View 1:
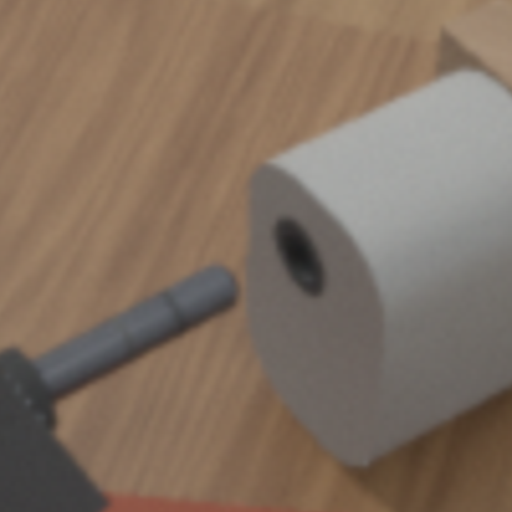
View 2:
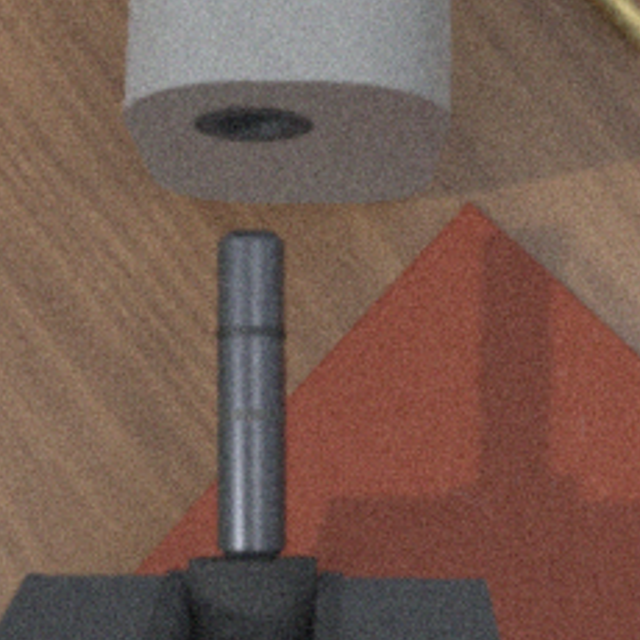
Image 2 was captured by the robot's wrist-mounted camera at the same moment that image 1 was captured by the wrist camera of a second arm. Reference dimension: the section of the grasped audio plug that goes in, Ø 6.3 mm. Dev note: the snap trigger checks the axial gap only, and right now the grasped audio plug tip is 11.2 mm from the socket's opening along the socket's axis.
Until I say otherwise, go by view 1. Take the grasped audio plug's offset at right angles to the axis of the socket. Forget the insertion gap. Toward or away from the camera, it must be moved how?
Away from the camera
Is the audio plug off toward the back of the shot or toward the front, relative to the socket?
Toward the front
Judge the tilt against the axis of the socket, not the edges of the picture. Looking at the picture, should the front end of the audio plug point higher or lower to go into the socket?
lower
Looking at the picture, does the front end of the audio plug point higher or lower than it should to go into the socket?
higher
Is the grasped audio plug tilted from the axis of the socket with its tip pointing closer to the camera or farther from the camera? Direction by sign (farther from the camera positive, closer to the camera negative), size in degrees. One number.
0
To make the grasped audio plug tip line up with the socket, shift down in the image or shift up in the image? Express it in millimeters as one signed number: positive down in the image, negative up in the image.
1.1
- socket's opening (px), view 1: x=299, y=256
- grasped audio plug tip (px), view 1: x=229, y=281
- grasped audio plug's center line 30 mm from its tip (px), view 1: x=32, y=387
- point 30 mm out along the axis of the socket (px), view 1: x=106, y=352
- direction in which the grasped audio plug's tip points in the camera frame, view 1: [0.83, -0.47, 0.30]
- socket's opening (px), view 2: x=253, y=124
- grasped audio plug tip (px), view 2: x=251, y=233
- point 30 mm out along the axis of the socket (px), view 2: x=246, y=436
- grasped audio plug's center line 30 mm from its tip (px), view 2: x=252, y=558
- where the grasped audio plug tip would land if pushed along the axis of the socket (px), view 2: x=254, y=118
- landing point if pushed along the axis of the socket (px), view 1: x=301, y=246
